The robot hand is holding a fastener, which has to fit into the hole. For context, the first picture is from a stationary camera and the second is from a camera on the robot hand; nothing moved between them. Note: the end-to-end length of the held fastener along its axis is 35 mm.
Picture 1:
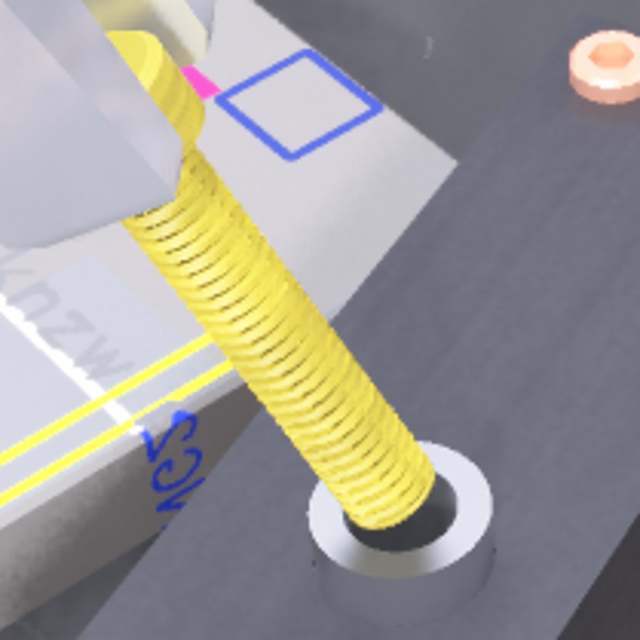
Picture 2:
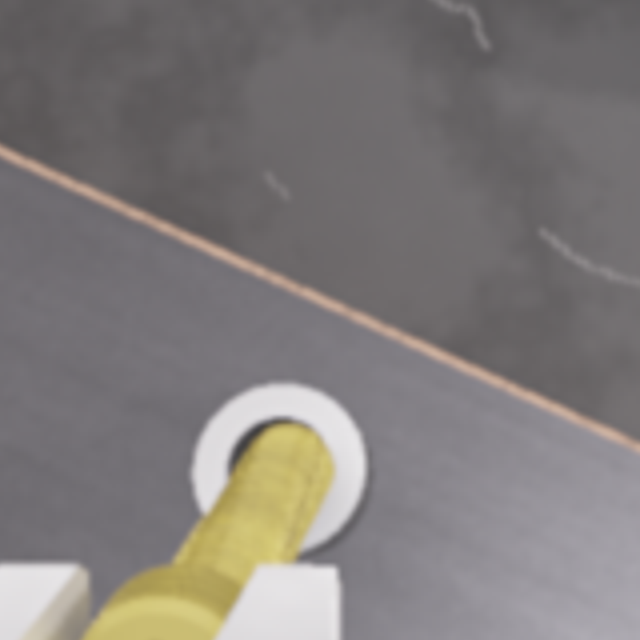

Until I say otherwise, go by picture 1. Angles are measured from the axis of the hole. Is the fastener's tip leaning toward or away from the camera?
It's leaning toward the camera.
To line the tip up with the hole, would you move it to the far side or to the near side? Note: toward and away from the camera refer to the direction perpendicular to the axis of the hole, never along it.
Far side
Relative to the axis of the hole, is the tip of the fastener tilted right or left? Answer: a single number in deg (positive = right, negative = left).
25.0
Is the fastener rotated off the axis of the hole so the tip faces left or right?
Right
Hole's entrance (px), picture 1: [400, 508]
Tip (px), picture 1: [393, 492]
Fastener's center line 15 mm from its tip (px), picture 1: [268, 328]
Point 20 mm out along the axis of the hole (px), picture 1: [380, 271]
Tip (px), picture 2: [291, 466]
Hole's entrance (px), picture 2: [279, 469]
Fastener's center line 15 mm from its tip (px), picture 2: [244, 547]
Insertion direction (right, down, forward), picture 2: [-0.01, 0.23, 0.97]
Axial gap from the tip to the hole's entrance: 2.8 mm
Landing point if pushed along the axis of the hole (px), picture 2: [298, 471]
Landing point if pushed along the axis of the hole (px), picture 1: [396, 523]
